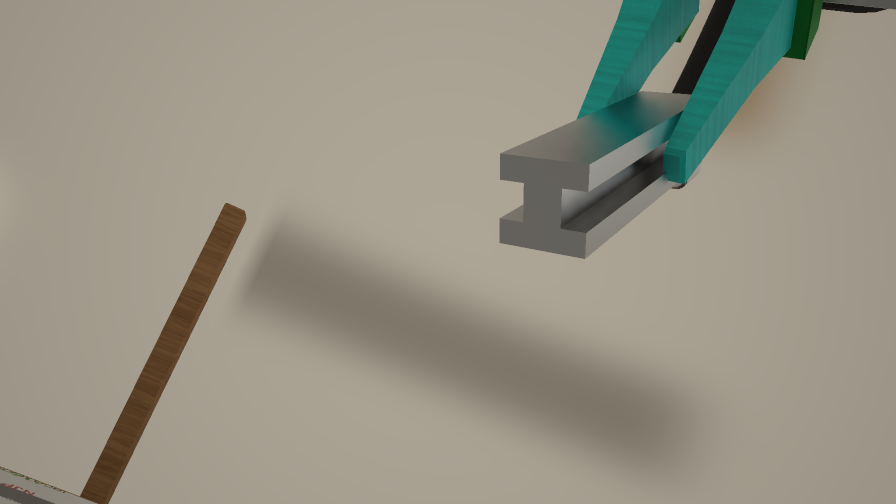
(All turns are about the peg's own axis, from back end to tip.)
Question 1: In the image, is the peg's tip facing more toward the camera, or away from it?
toward
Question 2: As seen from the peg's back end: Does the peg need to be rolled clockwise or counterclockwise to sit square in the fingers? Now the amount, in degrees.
counterclockwise, 6 deg
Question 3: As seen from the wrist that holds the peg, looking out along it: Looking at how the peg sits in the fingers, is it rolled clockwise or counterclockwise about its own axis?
clockwise
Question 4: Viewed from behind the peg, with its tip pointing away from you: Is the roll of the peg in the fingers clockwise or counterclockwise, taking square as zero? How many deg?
clockwise, 6 deg
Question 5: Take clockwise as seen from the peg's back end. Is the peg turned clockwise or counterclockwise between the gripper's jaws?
clockwise
